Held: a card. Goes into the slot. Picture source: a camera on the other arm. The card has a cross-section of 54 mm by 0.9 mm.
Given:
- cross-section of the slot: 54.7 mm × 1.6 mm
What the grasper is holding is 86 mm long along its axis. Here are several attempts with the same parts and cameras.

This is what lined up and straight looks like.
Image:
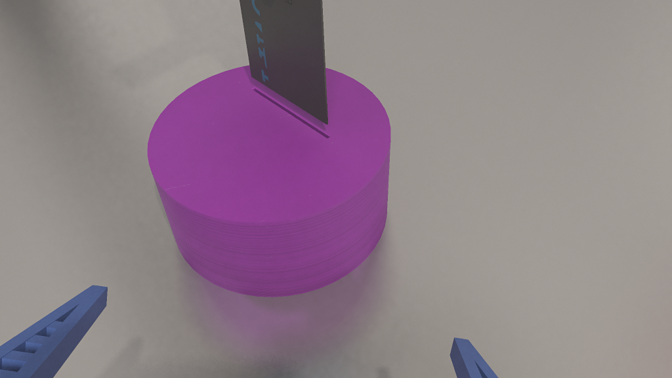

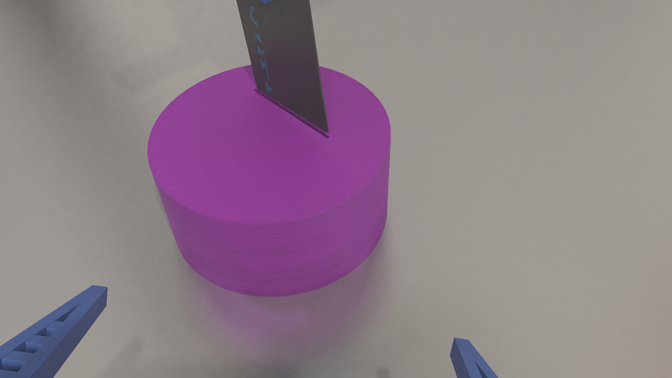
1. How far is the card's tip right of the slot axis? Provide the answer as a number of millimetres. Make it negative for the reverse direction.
+1.0
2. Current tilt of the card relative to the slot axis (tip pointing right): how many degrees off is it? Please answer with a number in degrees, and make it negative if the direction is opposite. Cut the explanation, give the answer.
+4.2
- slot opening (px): (289, 111)
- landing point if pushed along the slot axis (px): (291, 114)

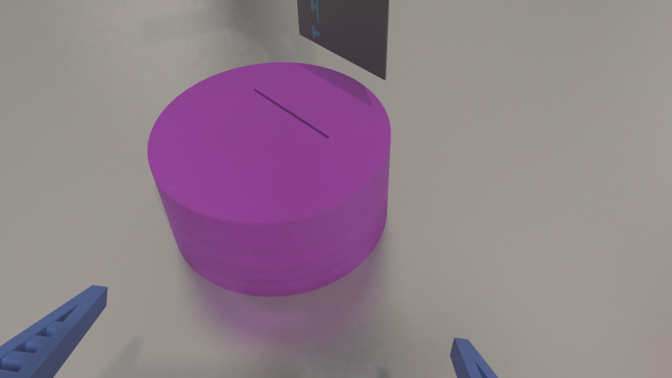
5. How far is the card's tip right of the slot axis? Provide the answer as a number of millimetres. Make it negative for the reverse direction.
+25.6
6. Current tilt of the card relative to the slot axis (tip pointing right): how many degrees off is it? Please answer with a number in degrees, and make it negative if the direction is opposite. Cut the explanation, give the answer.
-0.2
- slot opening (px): (289, 111)
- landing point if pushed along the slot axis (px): (341, 106)

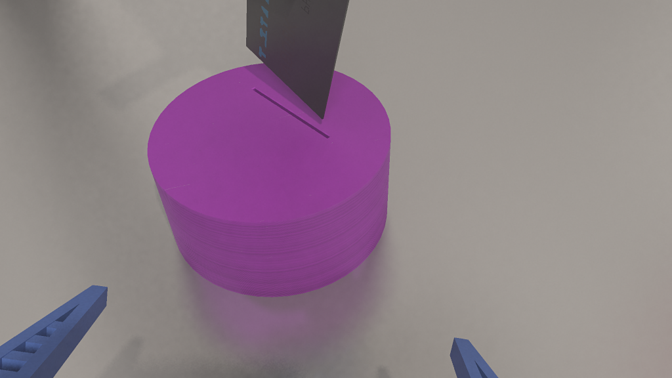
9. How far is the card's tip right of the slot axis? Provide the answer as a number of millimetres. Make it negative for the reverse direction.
-1.0
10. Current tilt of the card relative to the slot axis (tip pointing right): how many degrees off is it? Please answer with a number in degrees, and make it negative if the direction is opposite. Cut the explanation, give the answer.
-7.6
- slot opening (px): (289, 111)
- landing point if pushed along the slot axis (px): (286, 106)

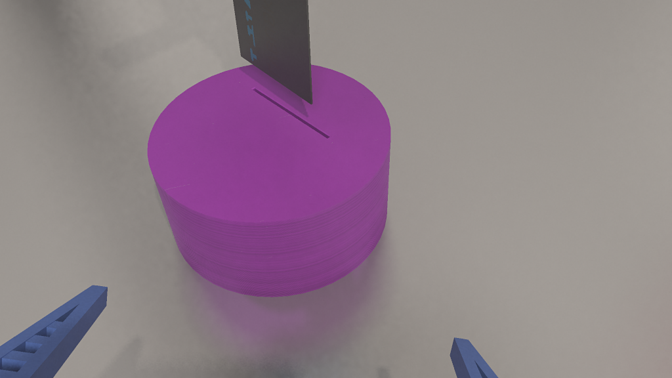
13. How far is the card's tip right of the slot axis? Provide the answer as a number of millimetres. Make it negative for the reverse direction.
-5.0
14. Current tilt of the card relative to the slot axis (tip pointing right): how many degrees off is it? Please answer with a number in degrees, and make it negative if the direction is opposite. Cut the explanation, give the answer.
-1.2
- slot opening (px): (289, 111)
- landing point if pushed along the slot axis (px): (278, 104)

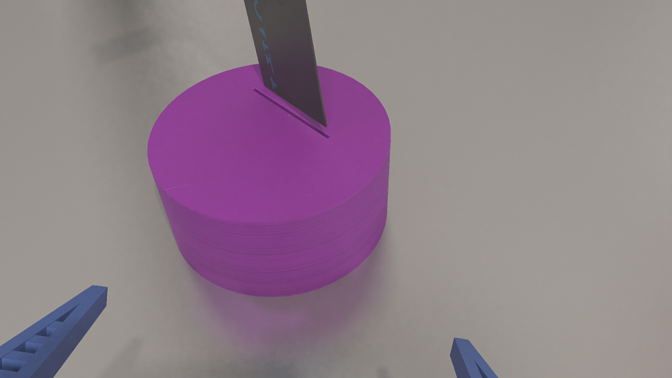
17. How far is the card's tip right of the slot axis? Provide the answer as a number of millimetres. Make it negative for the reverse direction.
+2.5
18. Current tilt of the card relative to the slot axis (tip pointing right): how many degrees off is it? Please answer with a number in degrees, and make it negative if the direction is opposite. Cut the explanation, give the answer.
+5.3
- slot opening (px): (289, 111)
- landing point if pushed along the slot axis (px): (294, 111)

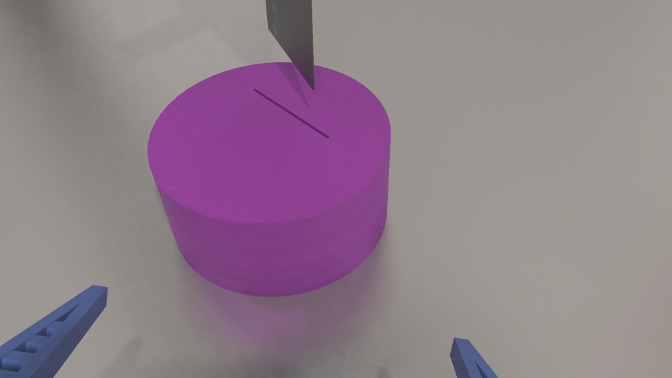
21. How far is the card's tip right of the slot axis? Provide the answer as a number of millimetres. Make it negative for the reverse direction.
+3.0
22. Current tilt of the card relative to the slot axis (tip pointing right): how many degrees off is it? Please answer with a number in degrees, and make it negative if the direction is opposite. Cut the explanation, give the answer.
-1.4
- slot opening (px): (289, 111)
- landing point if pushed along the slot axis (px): (293, 93)
